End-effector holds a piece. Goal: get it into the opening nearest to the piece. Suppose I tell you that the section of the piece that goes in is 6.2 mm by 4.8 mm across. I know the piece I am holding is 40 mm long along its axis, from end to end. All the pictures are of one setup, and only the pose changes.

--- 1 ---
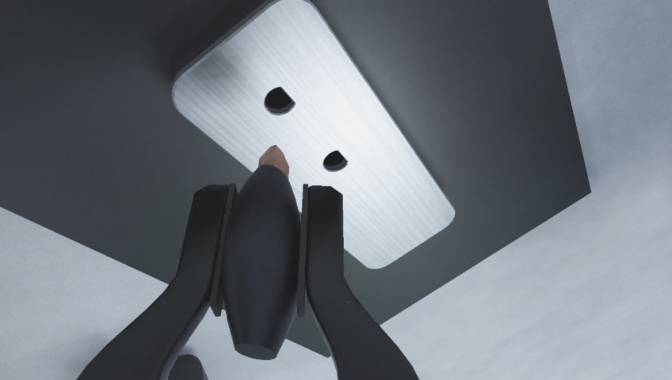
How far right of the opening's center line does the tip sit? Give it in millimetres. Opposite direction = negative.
-4.6
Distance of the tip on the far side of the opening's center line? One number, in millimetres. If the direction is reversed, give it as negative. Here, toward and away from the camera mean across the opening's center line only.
2.3

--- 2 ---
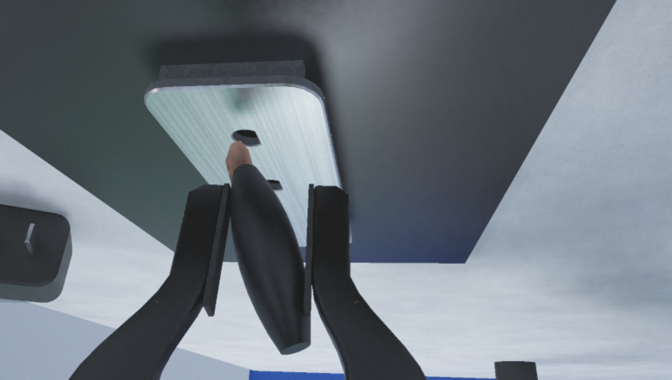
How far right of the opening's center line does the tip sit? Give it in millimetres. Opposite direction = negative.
-1.9
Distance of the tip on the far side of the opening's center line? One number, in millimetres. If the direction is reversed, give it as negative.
-5.6

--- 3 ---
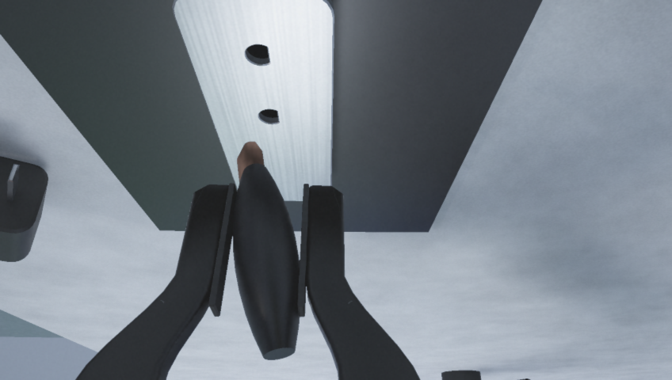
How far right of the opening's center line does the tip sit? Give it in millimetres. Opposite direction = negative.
0.1
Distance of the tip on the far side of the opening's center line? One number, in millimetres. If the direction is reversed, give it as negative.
-5.2

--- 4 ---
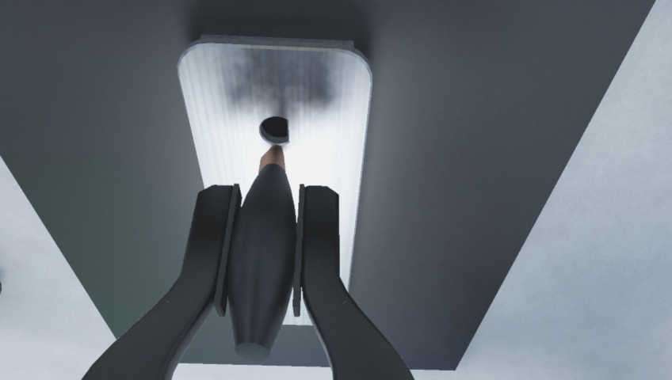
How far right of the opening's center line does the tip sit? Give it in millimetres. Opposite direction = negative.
0.6
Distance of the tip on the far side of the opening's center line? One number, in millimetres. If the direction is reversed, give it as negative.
4.4

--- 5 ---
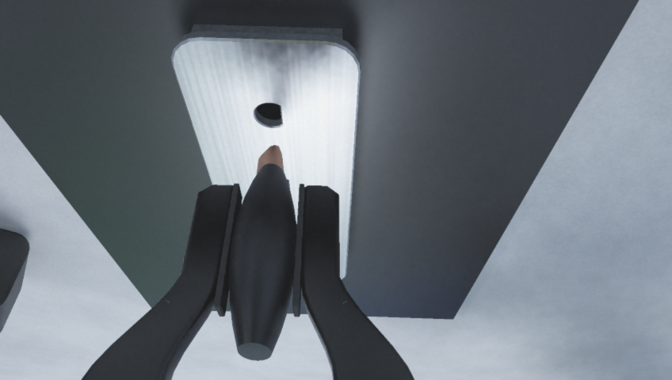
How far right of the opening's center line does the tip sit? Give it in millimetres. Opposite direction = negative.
1.8
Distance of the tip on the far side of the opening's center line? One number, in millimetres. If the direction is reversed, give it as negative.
3.1

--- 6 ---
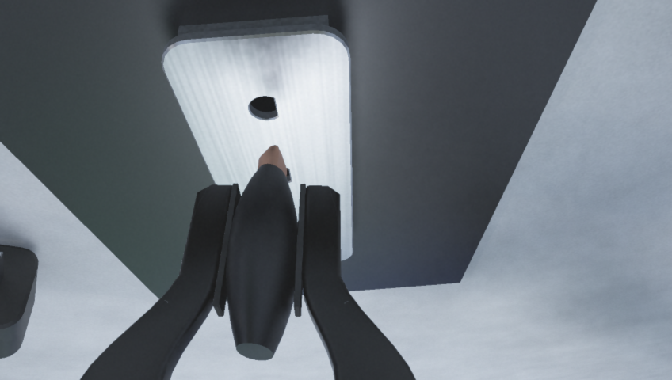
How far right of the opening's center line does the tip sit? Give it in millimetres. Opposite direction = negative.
2.0
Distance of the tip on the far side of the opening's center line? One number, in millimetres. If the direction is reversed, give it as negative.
3.2
